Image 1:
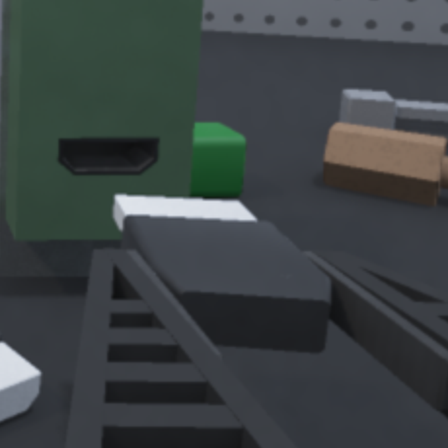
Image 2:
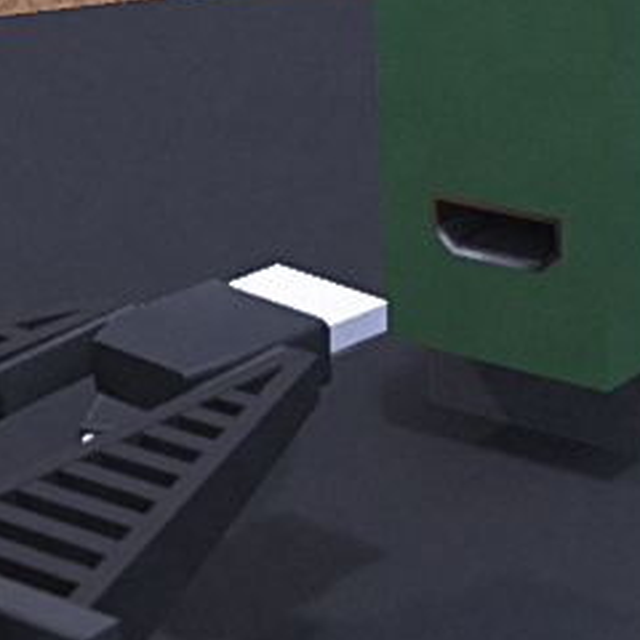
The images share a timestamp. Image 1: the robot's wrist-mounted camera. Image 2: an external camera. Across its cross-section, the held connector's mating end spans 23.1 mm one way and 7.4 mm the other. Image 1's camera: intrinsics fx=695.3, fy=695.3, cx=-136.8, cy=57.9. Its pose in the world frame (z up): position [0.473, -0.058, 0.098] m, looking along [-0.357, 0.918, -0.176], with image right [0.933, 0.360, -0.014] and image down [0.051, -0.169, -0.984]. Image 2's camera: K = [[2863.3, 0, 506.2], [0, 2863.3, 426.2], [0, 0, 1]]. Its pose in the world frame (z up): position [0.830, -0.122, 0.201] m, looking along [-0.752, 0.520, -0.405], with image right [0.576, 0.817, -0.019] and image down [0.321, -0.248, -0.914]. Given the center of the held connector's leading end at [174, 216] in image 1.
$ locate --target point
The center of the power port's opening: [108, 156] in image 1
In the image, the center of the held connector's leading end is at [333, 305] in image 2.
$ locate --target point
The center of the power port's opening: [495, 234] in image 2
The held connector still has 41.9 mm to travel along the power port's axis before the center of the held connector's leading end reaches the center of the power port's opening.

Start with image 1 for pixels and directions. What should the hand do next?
Tilt the held connector's back end 7° right, pivoting on its tip. Move the held connector 0.7 mm right and 1.4 mm toward the bottom of the picture. Then push it straight in.
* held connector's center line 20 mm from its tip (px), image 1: [208, 262]
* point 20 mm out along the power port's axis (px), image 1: [136, 183]
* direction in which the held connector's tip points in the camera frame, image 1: [0.14, -0.17, 0.97]
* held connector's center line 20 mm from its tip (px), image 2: [236, 344]
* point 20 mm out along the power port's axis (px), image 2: [422, 271]
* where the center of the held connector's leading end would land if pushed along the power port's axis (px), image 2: [492, 225]
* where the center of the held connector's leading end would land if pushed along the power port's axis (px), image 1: [105, 151]
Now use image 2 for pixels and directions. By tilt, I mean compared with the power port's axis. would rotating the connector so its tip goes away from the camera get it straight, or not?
yes
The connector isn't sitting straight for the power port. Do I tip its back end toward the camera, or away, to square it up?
Toward
